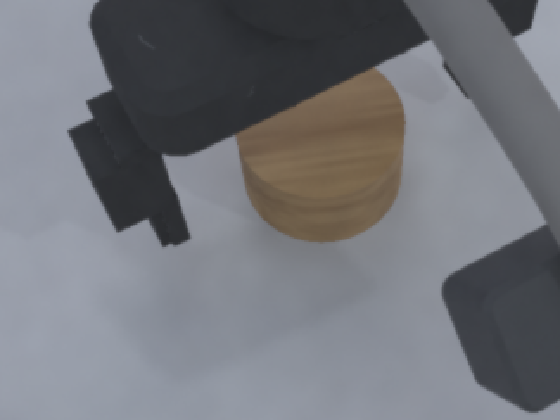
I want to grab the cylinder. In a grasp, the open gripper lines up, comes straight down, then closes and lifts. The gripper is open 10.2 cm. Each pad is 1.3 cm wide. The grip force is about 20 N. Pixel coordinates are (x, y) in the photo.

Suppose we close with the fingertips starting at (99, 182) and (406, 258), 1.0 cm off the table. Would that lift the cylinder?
No.
